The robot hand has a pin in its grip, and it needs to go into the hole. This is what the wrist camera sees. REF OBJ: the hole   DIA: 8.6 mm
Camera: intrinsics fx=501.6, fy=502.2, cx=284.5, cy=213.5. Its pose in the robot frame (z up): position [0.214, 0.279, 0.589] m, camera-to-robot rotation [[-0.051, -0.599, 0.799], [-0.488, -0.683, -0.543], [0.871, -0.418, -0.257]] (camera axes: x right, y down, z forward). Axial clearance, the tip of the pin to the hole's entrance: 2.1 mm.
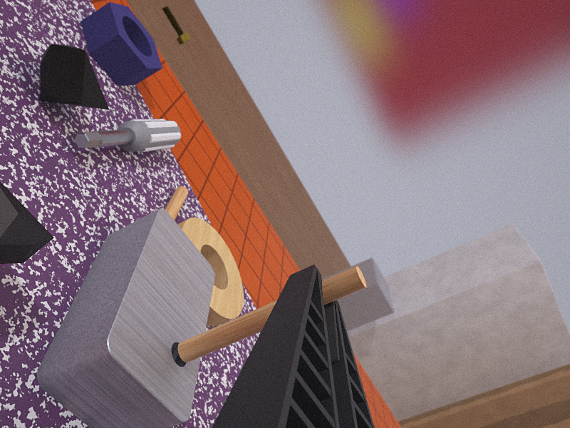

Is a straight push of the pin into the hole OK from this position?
Yes. It's lined up and straight, so guide it straight in.
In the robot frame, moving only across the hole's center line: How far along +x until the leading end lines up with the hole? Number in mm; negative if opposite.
0.0
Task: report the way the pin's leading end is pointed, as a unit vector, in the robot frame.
[0.00, 0.00, -1.00]
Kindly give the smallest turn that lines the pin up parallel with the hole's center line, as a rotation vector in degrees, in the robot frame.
[0, 0, 0]
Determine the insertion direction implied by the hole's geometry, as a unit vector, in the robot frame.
[0.00, 0.00, -1.00]
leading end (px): [184, 352]
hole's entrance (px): [179, 354]
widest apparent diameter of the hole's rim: 26 px
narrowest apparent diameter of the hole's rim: 14 px
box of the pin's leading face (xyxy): [177, 342, 190, 362]
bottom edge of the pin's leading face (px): [188, 362]
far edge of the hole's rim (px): [185, 351]
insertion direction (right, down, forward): [-0.87, 0.42, 0.26]
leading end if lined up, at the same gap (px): [184, 352]
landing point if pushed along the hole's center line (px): [179, 354]
